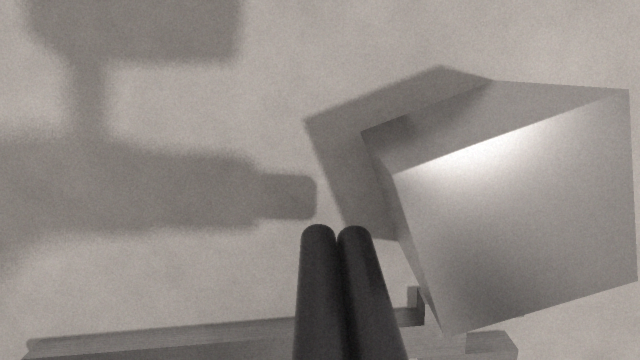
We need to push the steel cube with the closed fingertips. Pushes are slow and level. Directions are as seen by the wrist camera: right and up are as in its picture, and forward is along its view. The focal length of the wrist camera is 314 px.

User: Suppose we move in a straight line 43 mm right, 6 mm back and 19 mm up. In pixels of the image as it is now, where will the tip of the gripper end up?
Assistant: [468, 197]

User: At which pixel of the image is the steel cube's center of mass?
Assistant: [473, 192]

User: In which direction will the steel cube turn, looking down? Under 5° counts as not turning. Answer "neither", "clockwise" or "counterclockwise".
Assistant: clockwise

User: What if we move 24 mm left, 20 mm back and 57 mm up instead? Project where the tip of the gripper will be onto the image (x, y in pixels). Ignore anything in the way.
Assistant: [253, 63]

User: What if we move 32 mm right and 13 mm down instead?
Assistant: [428, 289]
